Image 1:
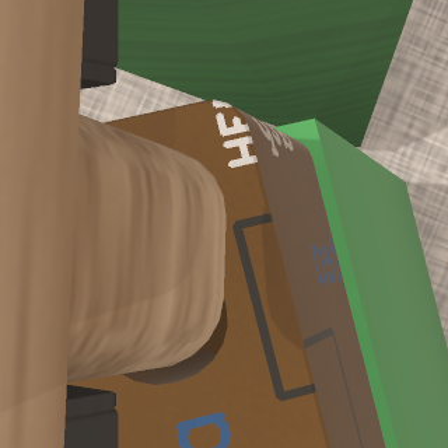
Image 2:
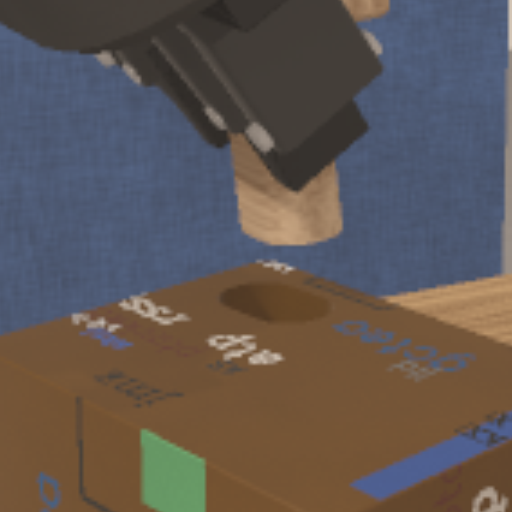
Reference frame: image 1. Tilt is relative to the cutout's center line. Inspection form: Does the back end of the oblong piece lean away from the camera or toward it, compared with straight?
The back end leans 5° away from the camera.
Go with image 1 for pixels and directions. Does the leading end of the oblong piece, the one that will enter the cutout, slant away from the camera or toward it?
toward
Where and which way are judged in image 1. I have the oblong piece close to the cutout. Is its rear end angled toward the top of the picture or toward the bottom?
Top
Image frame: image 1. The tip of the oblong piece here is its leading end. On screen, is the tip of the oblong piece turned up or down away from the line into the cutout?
down
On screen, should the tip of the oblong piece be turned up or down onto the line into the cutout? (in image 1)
up
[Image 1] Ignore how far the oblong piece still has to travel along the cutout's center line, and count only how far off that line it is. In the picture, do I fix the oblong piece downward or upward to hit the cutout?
Fix it downward in the picture.
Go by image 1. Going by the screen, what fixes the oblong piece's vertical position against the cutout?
Bring it lower
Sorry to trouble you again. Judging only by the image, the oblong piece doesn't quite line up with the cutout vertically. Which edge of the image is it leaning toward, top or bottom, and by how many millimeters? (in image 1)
Top, 3 mm
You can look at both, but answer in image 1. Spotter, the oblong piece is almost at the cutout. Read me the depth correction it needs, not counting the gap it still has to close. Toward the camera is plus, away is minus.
-5 mm
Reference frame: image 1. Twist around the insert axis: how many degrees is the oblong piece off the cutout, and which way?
14°, clockwise
